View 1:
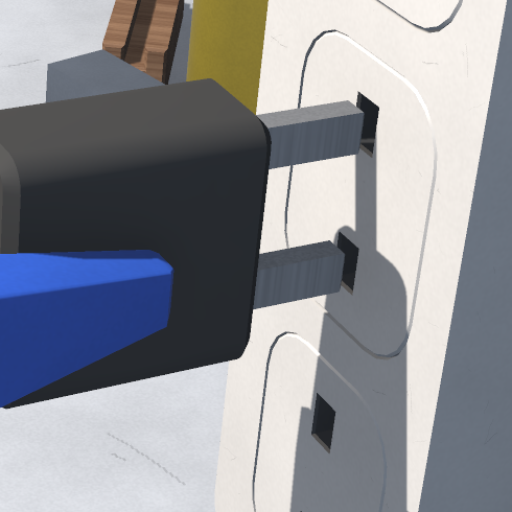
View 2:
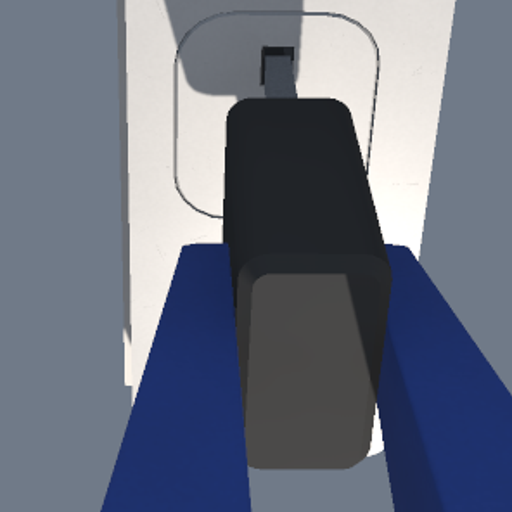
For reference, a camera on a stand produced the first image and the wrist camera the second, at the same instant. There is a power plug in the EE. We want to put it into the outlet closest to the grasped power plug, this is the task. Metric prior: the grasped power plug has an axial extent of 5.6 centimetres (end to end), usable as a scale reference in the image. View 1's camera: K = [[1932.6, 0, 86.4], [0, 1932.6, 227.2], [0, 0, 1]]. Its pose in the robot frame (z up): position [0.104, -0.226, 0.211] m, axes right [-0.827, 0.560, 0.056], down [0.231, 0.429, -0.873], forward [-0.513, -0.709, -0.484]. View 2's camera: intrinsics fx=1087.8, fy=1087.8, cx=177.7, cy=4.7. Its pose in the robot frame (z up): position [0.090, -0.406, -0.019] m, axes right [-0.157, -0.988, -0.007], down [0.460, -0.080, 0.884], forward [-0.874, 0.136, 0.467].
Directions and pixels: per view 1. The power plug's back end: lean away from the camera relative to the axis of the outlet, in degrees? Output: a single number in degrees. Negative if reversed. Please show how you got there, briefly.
Tip at [346, 197]
30 mm back along its center line: [154, 232]
If it were straight, that would be at [155, 232]
The difference has a component of 0.1 px away from the camera
At about 3.19 px/mm, that's 0.1 / 3.19 = 0.0 mm
Its back end leans asin(0.0 / 30) = 0° that way
So: 0
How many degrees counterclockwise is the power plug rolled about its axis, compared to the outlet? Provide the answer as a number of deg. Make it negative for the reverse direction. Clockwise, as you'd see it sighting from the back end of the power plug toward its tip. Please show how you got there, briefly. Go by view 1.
Across its tip, its midline runs from [334, 284] to [359, 105]
Matched to the outlet, that would run from [334, 284] to [359, 105]
So it's rolled about 0°
So: 0
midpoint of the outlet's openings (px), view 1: [355, 195]
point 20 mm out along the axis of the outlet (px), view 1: [229, 217]
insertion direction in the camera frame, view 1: [0.90, -0.16, 0.39]
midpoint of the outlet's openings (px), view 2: [273, 121]
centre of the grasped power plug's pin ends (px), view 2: [273, 126]
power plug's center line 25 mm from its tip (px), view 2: [286, 220]
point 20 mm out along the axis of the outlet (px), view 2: [284, 193]
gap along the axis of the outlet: 1.5 mm
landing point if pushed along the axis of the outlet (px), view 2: [272, 121]
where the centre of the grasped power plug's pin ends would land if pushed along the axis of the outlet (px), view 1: [355, 195]
